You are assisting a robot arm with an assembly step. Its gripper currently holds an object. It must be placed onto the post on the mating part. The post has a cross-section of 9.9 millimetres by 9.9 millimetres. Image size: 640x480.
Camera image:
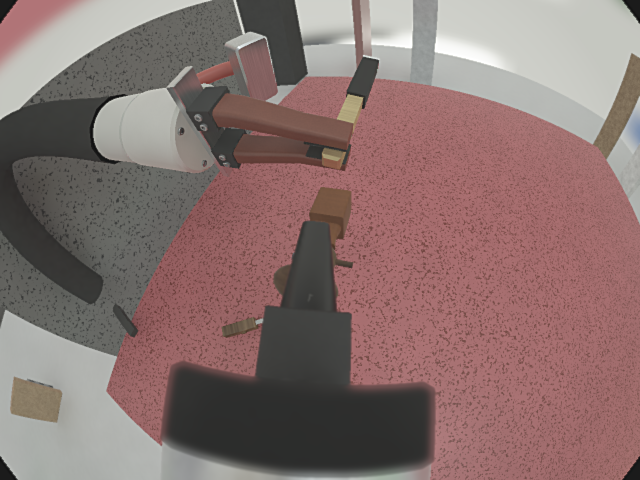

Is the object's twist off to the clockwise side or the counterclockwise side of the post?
counterclockwise
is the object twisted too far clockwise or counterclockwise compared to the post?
counterclockwise
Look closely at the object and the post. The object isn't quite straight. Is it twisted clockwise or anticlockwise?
anticlockwise
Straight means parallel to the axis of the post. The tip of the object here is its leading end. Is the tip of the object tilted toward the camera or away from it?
away
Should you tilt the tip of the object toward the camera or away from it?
toward
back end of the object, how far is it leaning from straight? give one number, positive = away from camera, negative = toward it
-18°
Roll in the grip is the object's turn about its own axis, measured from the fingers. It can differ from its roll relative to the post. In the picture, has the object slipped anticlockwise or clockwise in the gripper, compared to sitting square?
anticlockwise
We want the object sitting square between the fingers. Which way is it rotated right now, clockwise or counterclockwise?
Right now it's rotated counterclockwise, by 9°.
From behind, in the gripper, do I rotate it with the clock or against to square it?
with
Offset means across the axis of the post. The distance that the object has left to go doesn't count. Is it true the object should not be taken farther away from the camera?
No
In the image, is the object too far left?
No
